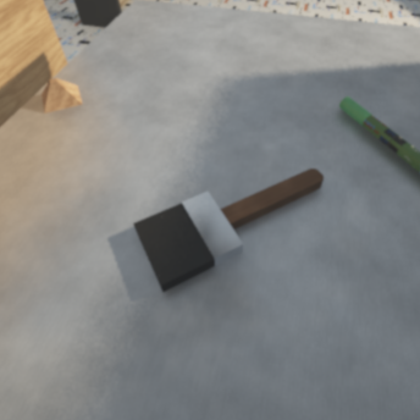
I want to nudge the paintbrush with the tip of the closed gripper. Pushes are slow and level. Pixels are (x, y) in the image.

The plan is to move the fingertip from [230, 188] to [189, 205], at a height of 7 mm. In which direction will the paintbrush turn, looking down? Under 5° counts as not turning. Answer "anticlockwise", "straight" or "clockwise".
anticlockwise
